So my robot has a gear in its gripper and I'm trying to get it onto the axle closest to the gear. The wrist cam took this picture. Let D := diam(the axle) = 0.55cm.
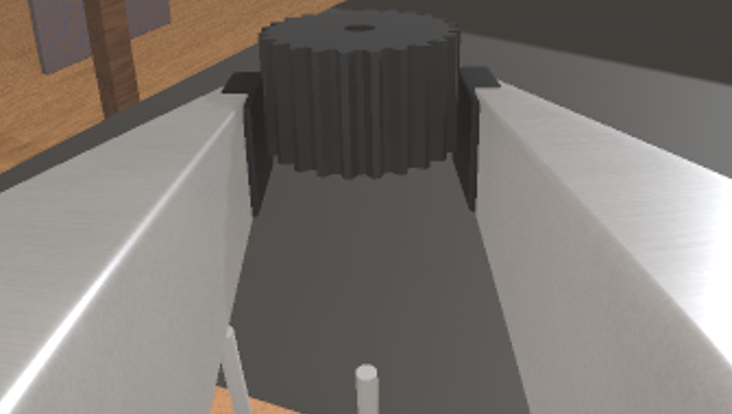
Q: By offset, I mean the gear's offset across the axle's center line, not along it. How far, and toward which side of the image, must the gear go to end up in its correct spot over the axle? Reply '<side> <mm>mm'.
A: left 0.9mm
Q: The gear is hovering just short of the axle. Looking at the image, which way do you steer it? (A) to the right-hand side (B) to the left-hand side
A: B
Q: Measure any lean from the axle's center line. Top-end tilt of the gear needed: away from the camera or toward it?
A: The top end needs tilting 8° toward the camera.
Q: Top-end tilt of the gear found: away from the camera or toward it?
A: The top end is tilted 8° away from the camera.
